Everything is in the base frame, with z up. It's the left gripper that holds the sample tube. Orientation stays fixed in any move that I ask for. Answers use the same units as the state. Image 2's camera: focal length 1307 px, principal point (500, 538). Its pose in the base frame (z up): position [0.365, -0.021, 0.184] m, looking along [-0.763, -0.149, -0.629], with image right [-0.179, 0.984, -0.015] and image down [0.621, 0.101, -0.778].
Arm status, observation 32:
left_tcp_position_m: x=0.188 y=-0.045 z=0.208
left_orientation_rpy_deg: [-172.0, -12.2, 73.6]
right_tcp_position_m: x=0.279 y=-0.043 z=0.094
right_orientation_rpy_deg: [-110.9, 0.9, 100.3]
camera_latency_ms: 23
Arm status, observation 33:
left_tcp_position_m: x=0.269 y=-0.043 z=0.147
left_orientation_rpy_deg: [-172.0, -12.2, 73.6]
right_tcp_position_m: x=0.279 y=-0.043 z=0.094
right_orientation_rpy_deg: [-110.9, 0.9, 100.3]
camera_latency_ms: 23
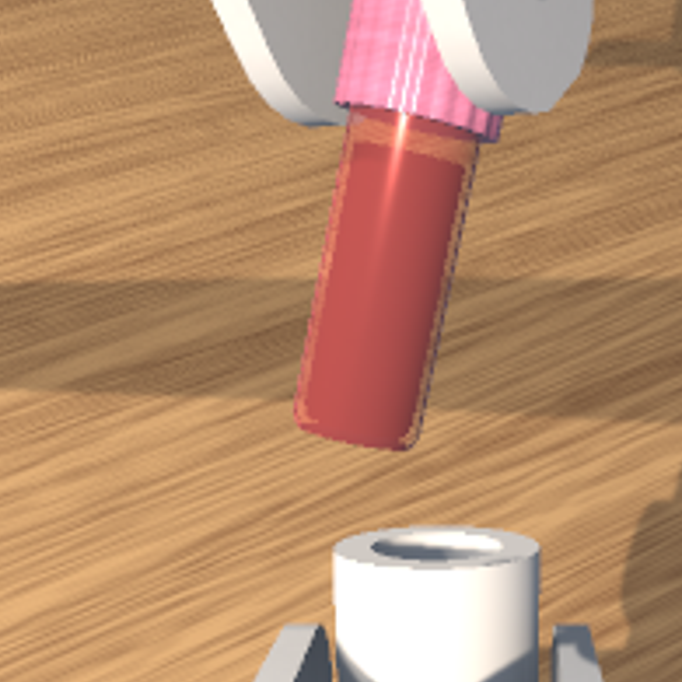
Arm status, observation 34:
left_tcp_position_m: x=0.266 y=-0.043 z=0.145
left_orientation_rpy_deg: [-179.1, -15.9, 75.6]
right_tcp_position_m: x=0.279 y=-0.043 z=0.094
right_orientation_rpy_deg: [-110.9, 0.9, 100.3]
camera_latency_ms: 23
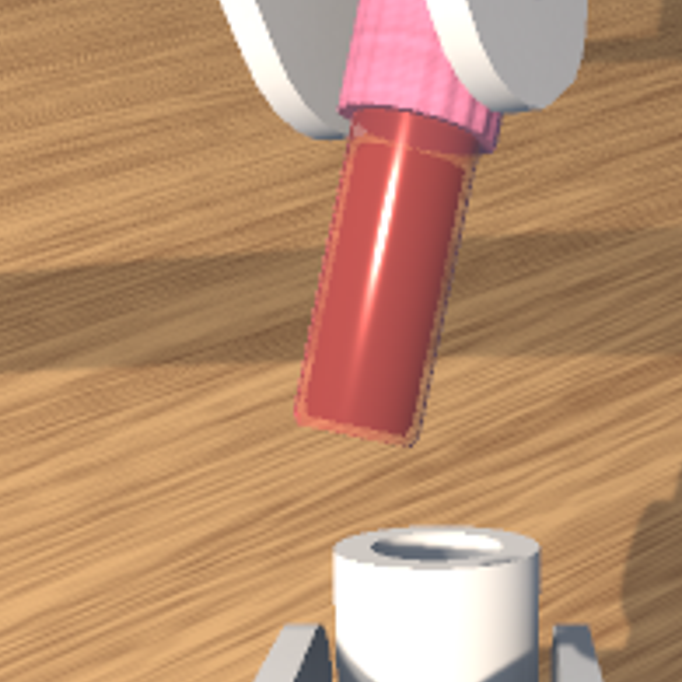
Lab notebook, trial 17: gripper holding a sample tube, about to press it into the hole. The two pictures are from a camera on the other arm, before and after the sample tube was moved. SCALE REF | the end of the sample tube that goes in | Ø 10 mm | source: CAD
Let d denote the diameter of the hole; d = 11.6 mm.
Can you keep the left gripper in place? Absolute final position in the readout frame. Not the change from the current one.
x=0.266 y=-0.043 z=0.145
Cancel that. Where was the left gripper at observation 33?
x=0.269 y=-0.043 z=0.147
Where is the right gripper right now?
x=0.279 y=-0.043 z=0.094
